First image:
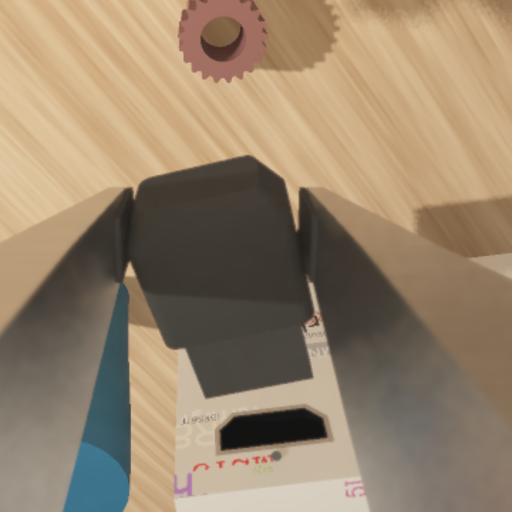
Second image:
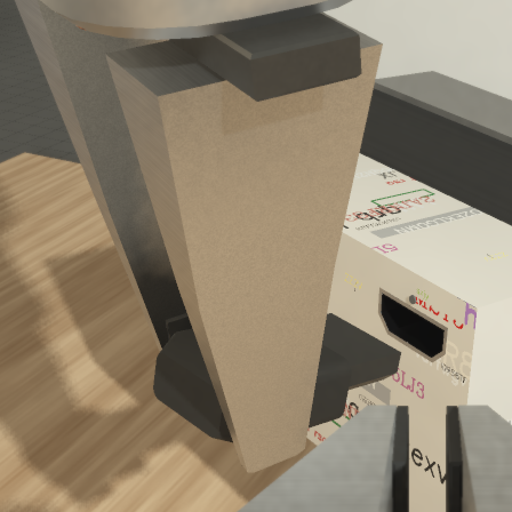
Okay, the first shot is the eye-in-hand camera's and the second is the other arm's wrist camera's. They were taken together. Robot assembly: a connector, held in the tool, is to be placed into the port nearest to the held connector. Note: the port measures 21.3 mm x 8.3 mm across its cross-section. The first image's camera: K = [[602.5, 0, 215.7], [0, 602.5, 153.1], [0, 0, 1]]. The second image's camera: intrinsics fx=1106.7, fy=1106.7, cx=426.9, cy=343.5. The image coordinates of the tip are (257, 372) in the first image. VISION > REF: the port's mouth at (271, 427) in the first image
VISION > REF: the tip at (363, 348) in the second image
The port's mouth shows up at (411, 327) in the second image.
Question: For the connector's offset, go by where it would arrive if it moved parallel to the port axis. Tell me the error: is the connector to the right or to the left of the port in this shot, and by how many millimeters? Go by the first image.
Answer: To the left, 1.5 millimeters
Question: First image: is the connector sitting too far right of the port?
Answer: no
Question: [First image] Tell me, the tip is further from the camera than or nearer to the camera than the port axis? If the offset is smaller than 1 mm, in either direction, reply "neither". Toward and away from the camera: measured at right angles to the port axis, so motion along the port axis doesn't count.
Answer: neither
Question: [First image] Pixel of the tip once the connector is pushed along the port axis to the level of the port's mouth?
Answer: (264, 427)
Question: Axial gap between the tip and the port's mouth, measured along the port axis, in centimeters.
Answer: 1.44 cm
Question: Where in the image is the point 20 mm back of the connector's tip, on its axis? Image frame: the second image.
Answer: (292, 367)
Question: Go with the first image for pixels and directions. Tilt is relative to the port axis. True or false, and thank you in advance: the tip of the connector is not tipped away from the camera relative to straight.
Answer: False
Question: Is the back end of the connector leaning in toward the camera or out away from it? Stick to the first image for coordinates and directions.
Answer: toward
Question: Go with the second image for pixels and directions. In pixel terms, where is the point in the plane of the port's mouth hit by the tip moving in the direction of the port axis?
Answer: (415, 331)
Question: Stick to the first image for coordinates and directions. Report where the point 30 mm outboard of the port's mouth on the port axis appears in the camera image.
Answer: (257, 306)
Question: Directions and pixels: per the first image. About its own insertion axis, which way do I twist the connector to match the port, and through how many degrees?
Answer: Counterclockwise, through 2 degrees.
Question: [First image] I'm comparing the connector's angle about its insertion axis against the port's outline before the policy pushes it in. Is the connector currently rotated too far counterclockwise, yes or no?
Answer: No.
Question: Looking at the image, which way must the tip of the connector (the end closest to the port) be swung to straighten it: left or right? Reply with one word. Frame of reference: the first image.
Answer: left
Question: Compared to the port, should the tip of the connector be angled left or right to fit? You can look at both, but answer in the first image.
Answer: Left.
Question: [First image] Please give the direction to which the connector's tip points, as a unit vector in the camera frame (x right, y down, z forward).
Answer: [0.24, 0.83, 0.51]
